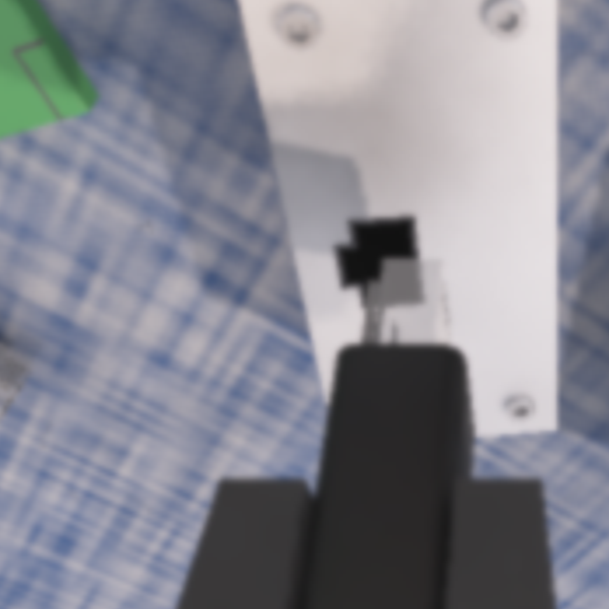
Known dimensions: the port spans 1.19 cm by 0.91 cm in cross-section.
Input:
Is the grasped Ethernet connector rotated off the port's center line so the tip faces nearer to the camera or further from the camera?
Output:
nearer

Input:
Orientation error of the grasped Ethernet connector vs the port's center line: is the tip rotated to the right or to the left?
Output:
right

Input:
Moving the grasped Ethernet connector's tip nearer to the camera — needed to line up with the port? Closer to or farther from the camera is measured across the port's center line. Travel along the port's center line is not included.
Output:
no

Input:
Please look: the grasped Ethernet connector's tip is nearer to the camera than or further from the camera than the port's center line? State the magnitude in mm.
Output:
nearer, 4 mm

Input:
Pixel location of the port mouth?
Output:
(387, 263)

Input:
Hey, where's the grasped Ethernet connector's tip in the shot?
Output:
(419, 296)

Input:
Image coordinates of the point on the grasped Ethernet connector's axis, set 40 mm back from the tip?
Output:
(388, 582)

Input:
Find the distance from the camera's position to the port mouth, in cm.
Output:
15.1 cm

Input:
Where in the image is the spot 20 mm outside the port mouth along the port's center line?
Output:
(394, 367)

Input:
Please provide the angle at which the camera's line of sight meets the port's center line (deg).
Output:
35 degrees

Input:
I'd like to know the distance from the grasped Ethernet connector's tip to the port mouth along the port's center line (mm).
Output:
12 mm

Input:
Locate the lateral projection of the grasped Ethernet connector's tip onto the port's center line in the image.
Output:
(391, 325)

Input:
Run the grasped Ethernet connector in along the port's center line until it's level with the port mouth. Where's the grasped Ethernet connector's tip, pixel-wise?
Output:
(413, 235)
